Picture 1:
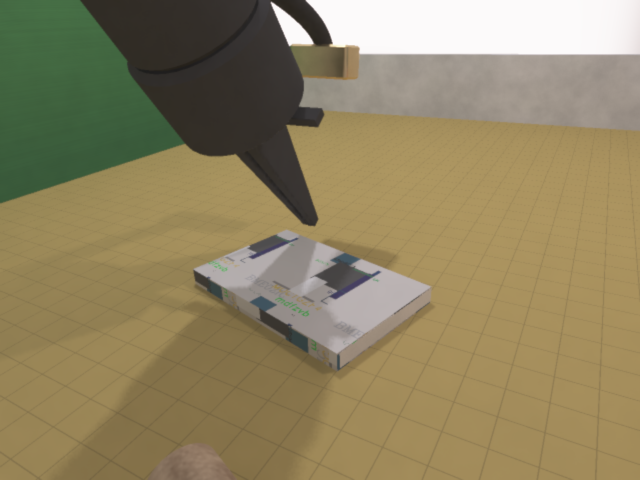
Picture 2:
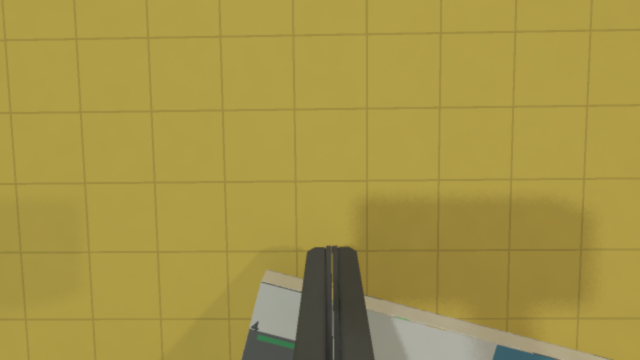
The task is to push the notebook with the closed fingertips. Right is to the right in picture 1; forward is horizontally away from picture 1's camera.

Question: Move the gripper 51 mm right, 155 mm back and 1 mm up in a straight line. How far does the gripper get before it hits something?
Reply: All the way
